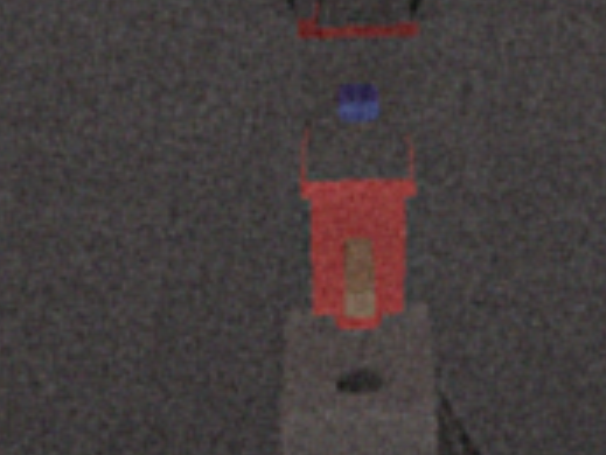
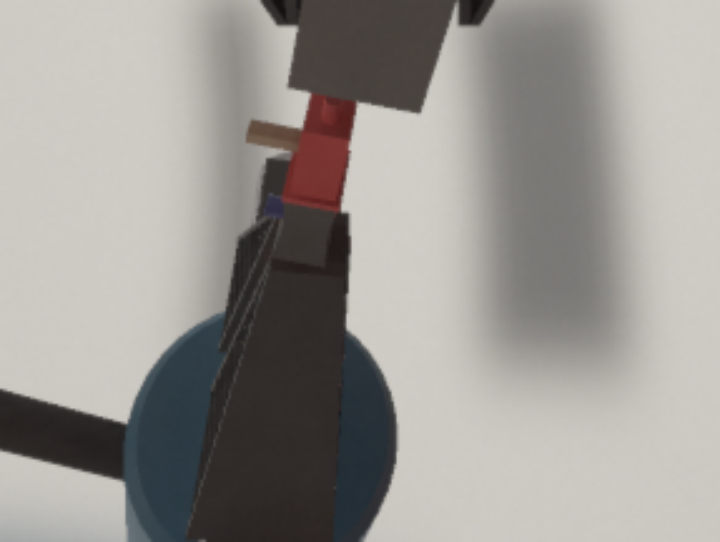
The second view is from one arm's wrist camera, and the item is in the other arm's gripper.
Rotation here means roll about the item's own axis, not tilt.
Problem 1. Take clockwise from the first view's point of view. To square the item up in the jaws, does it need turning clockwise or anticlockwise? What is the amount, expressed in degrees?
5° clockwise
